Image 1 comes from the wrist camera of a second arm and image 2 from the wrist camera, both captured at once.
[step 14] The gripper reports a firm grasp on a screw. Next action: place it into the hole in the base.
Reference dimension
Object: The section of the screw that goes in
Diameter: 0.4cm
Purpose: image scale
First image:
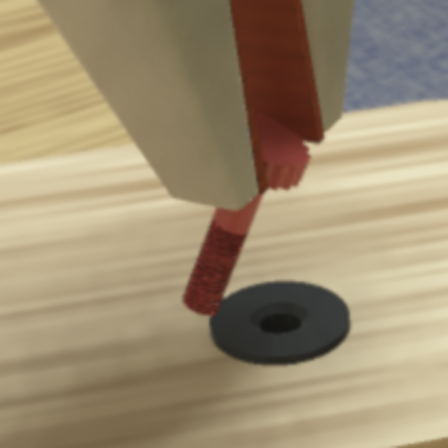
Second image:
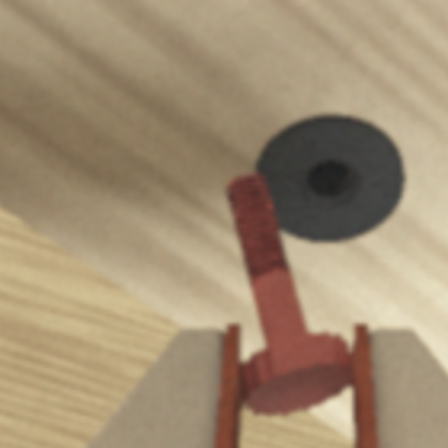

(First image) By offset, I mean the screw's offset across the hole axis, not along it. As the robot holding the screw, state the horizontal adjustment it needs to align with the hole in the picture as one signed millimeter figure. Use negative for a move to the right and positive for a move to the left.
-8 mm

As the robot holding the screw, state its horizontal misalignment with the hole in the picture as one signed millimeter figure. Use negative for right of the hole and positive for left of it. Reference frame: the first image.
+8 mm

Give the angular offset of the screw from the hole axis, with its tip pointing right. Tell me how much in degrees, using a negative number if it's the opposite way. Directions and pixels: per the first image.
-24.2

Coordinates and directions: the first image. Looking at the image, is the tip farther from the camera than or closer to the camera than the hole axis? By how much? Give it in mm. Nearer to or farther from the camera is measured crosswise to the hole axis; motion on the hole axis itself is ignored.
closer, 4 mm

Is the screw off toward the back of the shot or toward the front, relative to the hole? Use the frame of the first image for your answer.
Toward the front
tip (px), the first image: (199, 305)
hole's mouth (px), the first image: (279, 317)
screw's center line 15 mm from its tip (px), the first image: (247, 180)
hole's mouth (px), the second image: (330, 184)
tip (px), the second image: (245, 184)
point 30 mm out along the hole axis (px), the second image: (360, 434)
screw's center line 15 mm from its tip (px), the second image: (286, 335)
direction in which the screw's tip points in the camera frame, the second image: [-0.26, -0.73, 0.63]
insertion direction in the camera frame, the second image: [-0.05, -0.47, 0.88]
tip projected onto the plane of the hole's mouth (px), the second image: (244, 153)
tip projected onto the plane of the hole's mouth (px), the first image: (204, 346)

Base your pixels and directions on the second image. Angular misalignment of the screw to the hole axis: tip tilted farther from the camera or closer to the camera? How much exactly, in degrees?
closer, 21.6°

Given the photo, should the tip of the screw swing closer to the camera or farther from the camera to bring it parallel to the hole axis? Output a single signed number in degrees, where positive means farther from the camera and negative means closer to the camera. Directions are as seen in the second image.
21.6
